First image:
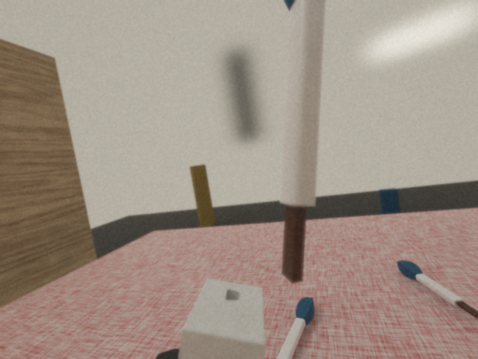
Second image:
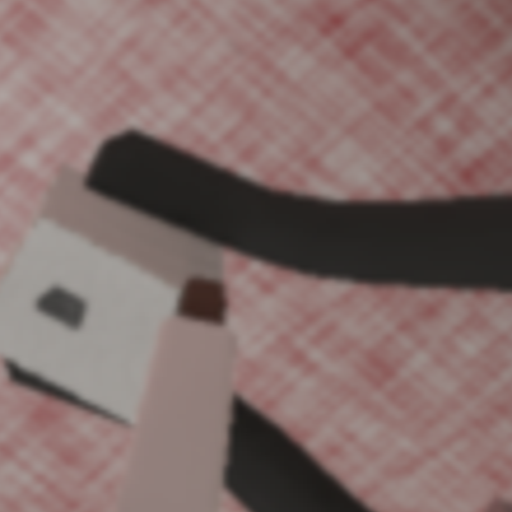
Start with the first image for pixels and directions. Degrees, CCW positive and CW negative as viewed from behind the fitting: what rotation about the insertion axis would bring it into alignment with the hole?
-17°
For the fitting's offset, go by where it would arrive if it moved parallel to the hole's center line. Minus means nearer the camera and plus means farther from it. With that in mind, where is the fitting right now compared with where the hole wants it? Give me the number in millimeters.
-8.2 mm
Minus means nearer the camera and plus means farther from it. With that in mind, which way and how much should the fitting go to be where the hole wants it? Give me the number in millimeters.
+8.2 mm
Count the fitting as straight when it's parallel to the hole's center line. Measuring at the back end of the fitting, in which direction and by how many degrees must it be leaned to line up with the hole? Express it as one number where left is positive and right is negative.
-4°
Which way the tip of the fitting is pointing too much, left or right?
It points too much to the right.
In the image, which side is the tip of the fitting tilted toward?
Right
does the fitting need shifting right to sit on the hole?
no
